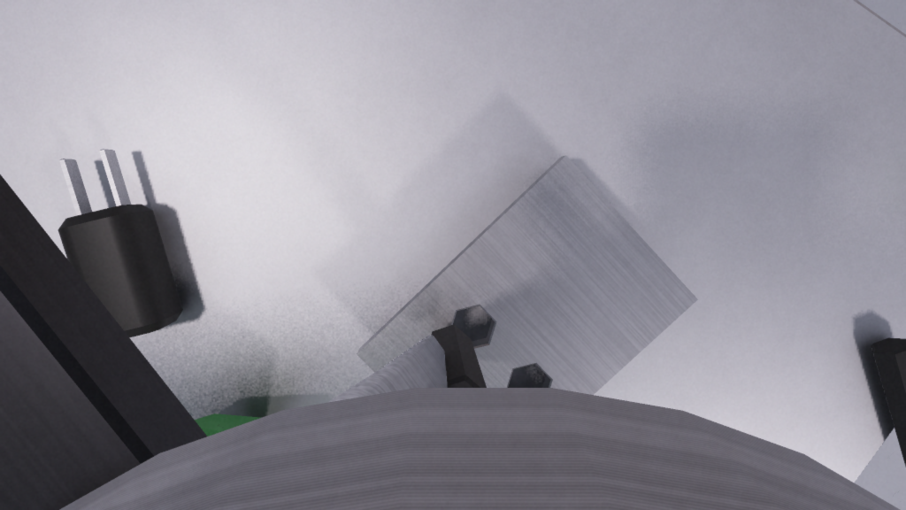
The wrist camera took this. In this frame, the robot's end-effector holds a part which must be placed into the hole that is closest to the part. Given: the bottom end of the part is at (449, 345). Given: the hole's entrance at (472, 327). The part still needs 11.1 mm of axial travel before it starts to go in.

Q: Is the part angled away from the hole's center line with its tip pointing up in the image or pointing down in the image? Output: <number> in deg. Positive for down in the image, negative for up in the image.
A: 1
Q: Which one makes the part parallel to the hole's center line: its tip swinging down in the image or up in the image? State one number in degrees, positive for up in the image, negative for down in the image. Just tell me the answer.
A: 1
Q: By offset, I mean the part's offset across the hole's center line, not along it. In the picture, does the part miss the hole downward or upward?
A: It misses downward in the picture.
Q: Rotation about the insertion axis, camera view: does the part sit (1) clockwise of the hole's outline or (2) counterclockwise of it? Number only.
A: 2
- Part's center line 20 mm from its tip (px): (452, 365)
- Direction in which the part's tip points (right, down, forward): [-0.05, -0.10, 0.99]
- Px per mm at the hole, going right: 3.2
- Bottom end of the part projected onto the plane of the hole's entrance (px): (448, 335)
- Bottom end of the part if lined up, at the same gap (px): (474, 336)
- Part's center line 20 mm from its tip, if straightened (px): (450, 366)
